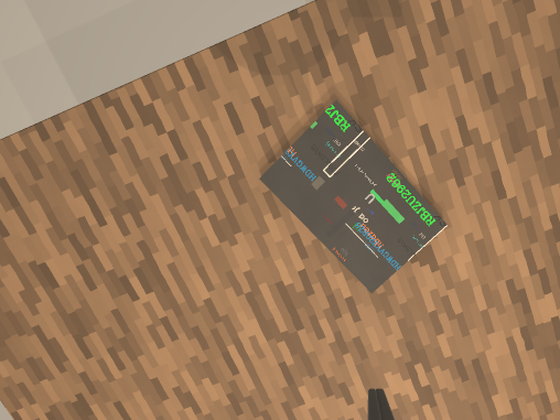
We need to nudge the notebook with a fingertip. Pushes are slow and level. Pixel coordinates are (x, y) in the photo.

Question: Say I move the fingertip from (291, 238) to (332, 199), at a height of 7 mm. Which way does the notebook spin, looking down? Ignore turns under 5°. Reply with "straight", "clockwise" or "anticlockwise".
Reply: clockwise
